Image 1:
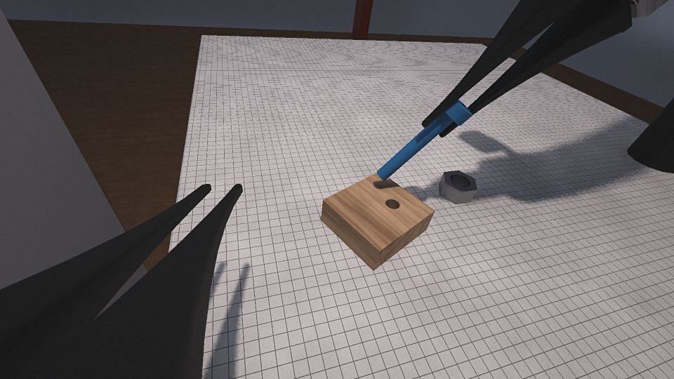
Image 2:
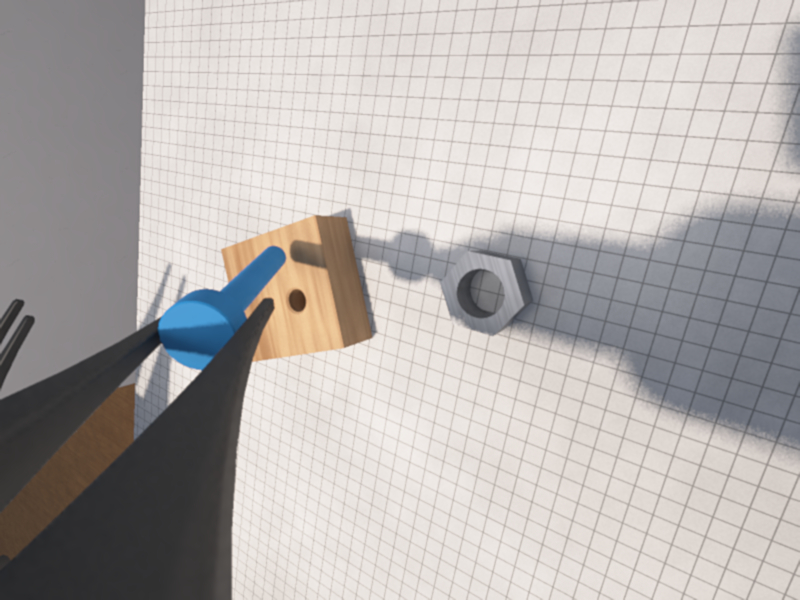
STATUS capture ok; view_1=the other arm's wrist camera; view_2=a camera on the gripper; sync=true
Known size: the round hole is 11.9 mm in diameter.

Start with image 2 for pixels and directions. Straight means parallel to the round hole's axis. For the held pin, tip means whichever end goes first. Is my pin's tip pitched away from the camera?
Yes.
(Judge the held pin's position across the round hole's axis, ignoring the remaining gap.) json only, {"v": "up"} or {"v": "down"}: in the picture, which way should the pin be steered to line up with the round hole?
{"v": "down"}
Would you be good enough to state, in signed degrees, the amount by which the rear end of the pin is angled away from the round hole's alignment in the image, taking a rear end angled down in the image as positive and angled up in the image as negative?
+17°
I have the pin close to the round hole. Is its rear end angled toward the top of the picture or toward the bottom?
Bottom
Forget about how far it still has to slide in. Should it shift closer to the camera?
No
